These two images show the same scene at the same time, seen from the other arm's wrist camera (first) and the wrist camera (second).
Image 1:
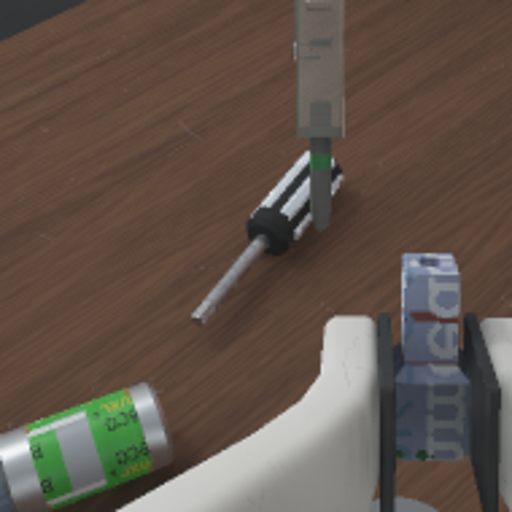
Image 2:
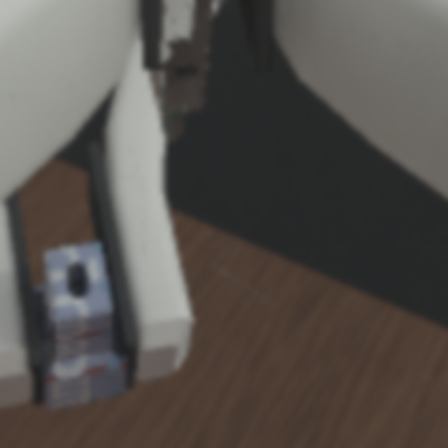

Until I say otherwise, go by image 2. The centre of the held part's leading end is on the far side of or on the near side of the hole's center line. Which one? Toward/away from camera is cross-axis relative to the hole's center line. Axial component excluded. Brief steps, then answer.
Image 2: tip at (170, 132), hole at (77, 280)
Image 1: tip at (320, 227), hole at (430, 261)
Let g be the gap along the axis, d the offset away from image 2's camera, and s the offset to the right in image 2
s ≈ 9.5 mm
In image 2 it looks 15.4 mm out along the axis: 0.37 g + 0.93 d - 0.07 s = 15.4
In image 1 it looks 3.4 mm out along the axis: 0.96 g - 0.29 d + 0.05 s = 3.4
Solving: g = 7.4 mm, d = 14.3 mm
Answer: far side

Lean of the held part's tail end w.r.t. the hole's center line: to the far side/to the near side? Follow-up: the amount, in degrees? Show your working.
If it were straight, the held part would be seen about 27° from end-on
It's seen about 28° from end-on
Its tail end leans 28 - 27 = 1° to the far side, so its tip points to the near side
Answer: far side, 1°
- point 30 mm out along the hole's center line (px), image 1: (433, 12)
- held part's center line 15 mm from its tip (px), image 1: (320, 91)
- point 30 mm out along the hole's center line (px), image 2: (78, 154)
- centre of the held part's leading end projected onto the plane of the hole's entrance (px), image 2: (167, 162)
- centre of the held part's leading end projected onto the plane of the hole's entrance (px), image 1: (320, 292)

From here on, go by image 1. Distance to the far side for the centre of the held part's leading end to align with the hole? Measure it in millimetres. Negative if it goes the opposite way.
+11.8

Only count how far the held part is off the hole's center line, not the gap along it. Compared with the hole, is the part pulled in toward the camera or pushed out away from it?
Pulled in
